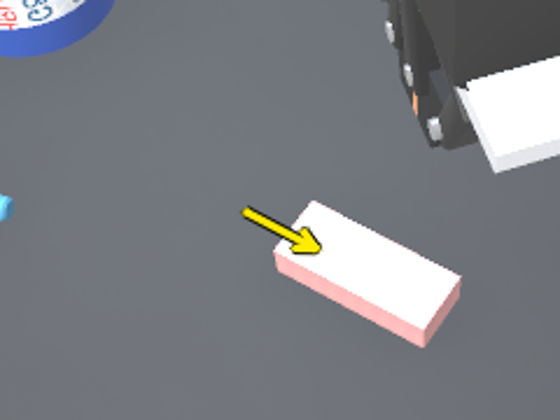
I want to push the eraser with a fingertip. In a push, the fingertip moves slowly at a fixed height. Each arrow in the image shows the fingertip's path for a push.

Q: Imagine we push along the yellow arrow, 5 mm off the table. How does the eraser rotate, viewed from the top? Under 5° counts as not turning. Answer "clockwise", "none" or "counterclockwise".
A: none
